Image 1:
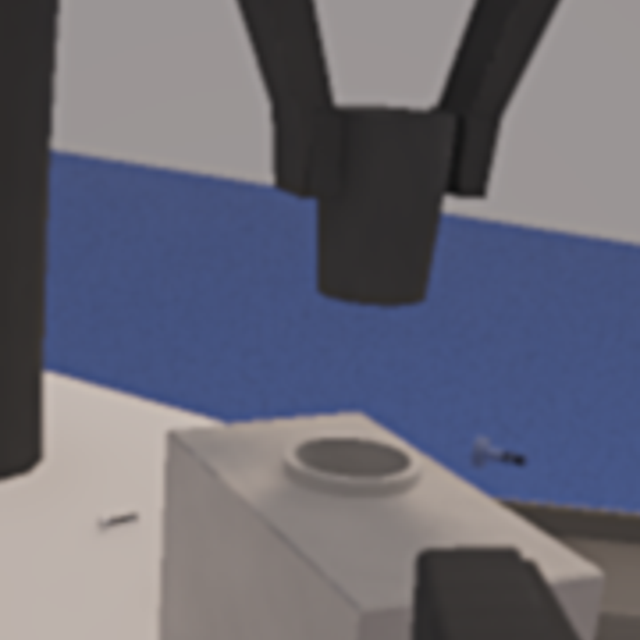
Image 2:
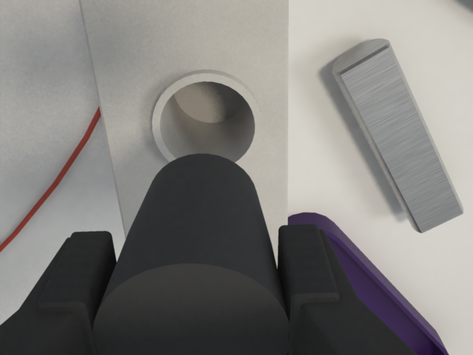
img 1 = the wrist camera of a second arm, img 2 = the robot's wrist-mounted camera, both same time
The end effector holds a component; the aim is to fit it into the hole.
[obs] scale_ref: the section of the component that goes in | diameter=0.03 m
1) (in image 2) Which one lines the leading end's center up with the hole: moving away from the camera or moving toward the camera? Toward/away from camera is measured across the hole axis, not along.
Toward

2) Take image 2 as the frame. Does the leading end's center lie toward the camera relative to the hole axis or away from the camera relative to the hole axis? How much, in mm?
Away, 2.1 mm

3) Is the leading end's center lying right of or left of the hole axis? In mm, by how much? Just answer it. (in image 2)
Right, 0.4 mm

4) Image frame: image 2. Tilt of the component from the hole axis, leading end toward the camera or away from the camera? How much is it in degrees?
0.0°
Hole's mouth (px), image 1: x=352, y=456
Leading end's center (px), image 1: x=371, y=293
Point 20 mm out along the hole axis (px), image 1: x=359, y=381
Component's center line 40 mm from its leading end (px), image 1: x=386, y=125
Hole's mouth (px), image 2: x=207, y=127
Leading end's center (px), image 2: x=203, y=203
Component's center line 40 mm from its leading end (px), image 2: x=193, y=326
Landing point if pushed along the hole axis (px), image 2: x=208, y=134
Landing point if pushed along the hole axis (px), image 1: x=356, y=459
